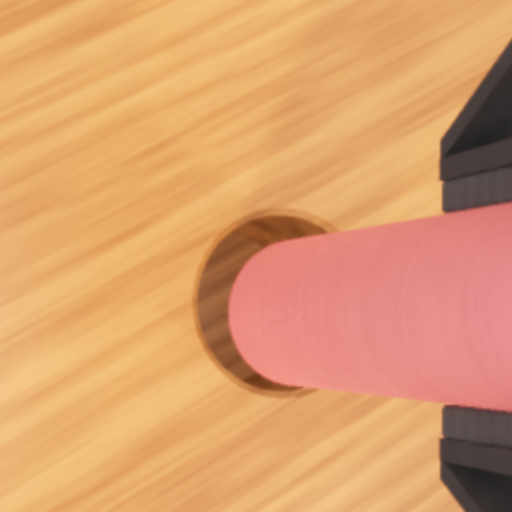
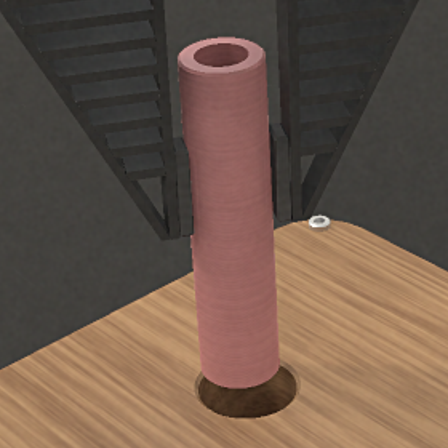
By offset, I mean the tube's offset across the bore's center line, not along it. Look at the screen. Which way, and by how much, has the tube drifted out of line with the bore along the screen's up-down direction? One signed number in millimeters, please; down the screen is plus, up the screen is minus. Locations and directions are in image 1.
+1 mm

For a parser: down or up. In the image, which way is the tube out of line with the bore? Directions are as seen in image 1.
down
